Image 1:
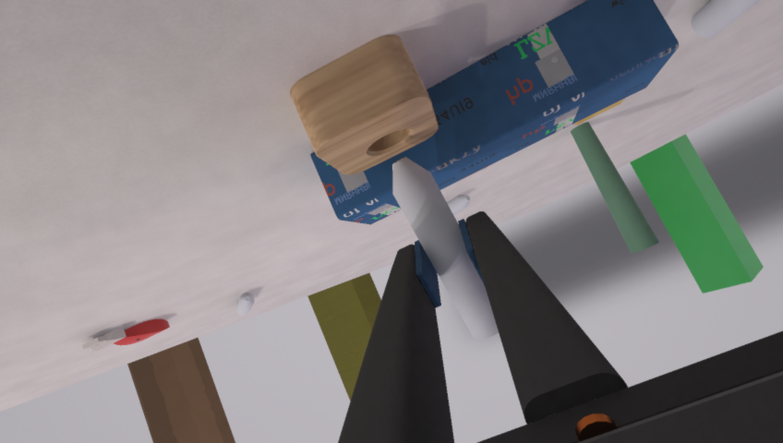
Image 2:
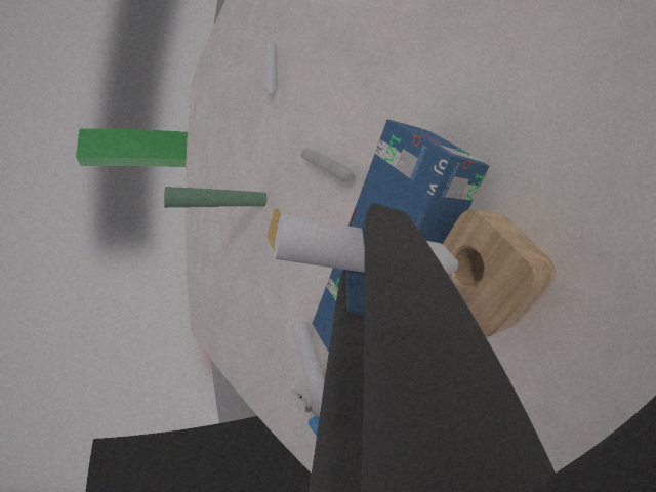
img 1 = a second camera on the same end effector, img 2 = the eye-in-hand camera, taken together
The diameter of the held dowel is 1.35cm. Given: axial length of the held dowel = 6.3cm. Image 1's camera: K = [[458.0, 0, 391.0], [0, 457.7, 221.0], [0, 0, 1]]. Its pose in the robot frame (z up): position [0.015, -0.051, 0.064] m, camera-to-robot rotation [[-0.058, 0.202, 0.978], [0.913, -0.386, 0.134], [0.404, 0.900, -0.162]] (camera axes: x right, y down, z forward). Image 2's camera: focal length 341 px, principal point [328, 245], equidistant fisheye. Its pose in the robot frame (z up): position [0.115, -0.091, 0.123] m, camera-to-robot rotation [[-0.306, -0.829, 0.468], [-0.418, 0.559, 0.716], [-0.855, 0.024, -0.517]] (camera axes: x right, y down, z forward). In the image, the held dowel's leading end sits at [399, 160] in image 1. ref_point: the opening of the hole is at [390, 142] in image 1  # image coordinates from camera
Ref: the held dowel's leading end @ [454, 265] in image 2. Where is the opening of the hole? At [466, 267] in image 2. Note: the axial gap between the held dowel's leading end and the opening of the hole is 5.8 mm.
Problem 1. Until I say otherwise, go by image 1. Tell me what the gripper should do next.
Swing the held dowel's rear end 4° to the left and 19° nearer to the camera, pivoting on its tip. Move the held dowel 1.7 mm nearer to the camera. Then slide it straight in.
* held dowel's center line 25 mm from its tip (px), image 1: [437, 229]
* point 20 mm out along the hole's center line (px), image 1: [417, 200]
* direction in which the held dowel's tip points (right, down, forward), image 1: [-0.49, -0.86, -0.16]
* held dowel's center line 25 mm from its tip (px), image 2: [393, 255]
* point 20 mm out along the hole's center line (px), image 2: [431, 271]
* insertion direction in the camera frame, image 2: [0.86, -0.02, 0.52]
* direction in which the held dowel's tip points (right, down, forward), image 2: [0.96, 0.15, 0.25]
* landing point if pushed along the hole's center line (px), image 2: [463, 264]
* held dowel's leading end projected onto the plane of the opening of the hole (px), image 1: [391, 144]
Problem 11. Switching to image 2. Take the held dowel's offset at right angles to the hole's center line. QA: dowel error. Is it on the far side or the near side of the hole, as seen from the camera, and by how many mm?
Far side, 1.2 mm
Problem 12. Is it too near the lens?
No
